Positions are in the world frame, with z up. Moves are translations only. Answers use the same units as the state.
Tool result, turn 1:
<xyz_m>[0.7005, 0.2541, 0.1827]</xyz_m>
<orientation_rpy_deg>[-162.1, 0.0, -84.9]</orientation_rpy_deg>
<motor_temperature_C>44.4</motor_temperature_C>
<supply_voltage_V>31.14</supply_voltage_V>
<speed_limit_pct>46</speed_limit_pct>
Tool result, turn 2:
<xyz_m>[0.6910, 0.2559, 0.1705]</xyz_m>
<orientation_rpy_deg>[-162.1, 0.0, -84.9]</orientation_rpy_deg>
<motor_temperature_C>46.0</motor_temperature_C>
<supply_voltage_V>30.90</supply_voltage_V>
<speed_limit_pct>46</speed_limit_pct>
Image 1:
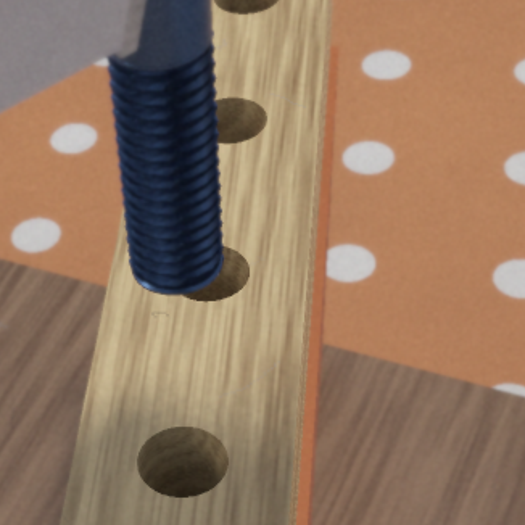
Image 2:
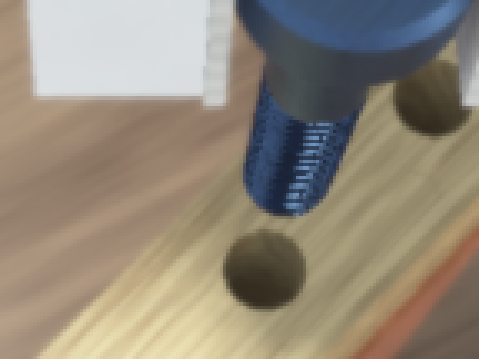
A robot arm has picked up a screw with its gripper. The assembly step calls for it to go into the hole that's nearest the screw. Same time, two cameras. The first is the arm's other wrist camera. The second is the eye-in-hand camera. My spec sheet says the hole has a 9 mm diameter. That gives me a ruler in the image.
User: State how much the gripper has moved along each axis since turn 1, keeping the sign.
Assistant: [-0.0095, 0.0018, -0.0122]
